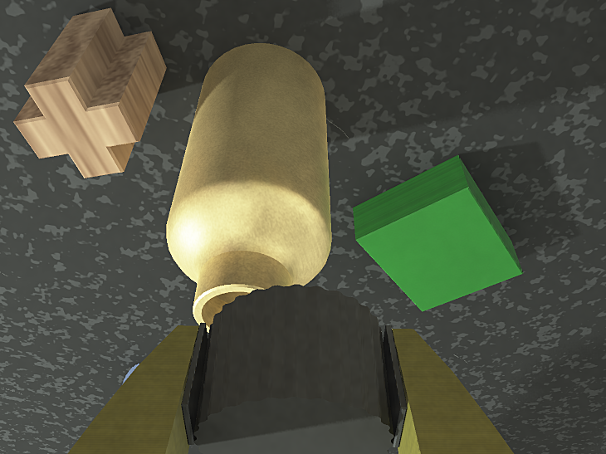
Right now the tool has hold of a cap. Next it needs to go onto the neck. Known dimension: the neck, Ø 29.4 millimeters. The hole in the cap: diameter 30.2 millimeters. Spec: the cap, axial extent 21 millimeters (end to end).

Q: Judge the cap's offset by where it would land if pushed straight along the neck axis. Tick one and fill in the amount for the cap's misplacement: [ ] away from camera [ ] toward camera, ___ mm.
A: Toward camera, 41.3 mm

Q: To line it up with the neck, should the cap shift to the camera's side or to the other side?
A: the other side

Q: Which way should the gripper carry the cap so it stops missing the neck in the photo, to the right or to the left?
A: It should carry it to the left.

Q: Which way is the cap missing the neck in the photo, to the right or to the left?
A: It's missing it to the right.
